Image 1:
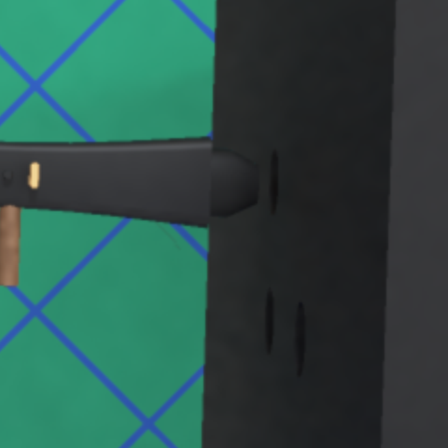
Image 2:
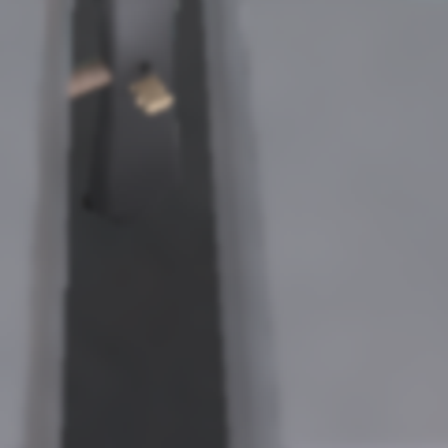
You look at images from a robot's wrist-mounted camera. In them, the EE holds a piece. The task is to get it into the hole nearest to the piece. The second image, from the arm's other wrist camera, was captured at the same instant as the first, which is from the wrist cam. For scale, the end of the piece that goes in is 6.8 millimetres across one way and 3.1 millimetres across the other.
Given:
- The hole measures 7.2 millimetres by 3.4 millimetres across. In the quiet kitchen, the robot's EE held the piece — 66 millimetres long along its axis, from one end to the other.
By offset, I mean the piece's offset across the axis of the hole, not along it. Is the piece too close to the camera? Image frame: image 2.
Yes.
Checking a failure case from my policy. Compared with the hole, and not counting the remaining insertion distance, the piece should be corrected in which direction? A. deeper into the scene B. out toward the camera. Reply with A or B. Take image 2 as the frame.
A
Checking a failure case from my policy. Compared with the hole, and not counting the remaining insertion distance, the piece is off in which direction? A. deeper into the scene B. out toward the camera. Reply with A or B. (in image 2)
B
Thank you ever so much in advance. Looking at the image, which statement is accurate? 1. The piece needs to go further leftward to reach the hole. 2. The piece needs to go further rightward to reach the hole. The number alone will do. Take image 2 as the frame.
1
